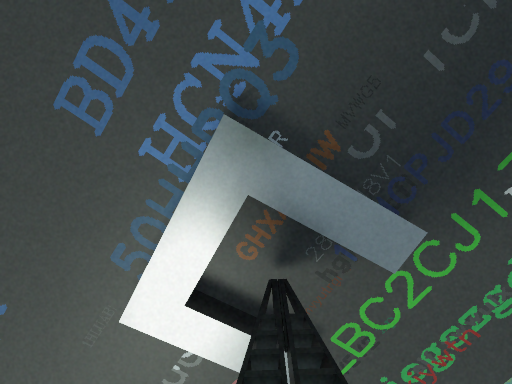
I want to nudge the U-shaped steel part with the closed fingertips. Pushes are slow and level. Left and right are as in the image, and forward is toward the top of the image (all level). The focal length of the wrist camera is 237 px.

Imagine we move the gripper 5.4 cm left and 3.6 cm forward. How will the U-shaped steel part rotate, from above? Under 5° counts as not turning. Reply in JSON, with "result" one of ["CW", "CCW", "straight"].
{"result": "straight"}

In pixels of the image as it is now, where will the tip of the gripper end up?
(161, 214)

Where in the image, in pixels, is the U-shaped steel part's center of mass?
(249, 262)

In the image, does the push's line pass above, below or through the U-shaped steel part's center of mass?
Through it
